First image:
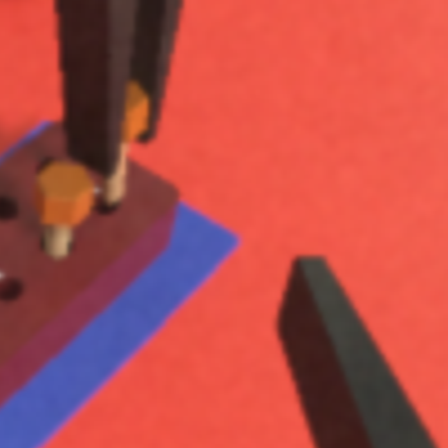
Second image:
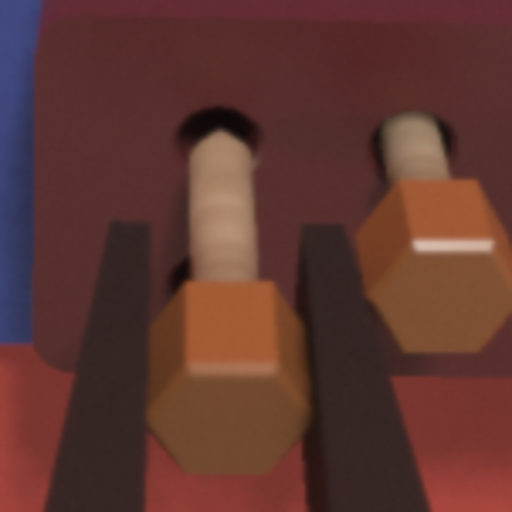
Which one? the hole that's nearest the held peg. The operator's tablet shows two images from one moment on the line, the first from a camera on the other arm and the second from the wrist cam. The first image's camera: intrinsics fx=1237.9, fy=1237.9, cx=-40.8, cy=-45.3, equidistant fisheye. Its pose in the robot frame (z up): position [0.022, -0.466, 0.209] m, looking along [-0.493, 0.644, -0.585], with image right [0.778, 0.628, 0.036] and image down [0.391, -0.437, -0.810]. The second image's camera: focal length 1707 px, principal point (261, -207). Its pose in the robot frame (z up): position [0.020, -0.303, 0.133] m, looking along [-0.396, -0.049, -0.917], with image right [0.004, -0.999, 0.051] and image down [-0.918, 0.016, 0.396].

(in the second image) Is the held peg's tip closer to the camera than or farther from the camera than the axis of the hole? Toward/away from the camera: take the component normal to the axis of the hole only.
Closer
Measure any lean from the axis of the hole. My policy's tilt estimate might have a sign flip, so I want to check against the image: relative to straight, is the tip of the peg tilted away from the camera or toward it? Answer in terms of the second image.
The tip is tilted toward the camera.
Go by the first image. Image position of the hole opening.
(102, 201)
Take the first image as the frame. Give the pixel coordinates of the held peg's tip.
(110, 201)
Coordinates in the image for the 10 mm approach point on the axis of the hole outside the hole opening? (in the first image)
(108, 168)
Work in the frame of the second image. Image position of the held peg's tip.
(219, 137)
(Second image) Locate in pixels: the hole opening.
(218, 145)
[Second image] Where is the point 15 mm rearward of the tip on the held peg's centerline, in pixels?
(224, 272)
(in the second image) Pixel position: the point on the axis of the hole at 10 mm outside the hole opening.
(221, 223)
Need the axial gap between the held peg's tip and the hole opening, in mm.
1.5
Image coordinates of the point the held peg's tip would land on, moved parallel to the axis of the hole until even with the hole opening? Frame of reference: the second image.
(219, 126)
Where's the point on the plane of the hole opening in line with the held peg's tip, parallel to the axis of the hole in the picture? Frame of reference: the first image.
(109, 206)
